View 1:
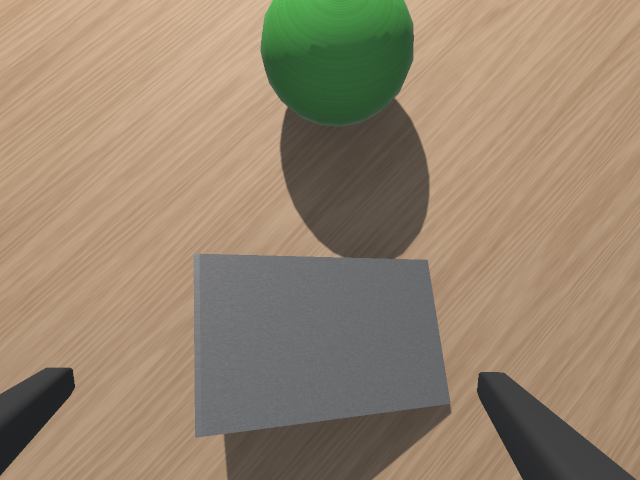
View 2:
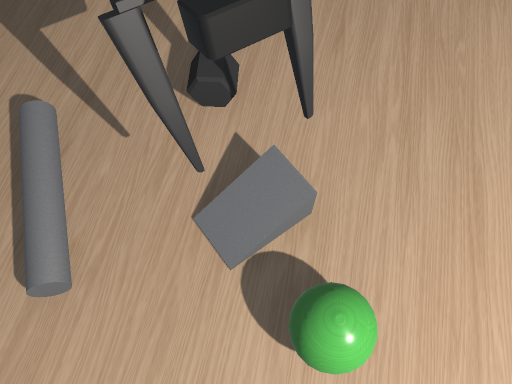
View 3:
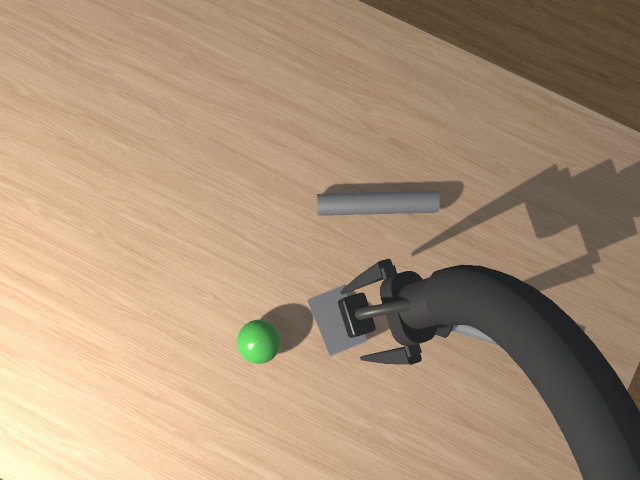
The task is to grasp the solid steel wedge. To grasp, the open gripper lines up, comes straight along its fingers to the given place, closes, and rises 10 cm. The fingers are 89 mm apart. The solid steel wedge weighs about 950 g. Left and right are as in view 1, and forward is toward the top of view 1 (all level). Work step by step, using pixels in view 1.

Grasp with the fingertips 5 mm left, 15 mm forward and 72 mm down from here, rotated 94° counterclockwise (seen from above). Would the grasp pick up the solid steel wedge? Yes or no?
Open fingertips: [278, 227] and [284, 466]
Their height above the table: 17 mm
Way in: clear.
The fingers overlap it by 14 mm from their tips.
Width at the pads: 58 mm
Once gripped, the pads press on it head-on.
Weight: about 950 g
Center of mass: [296, 338]
The pads can hold that.
Answer: Yes
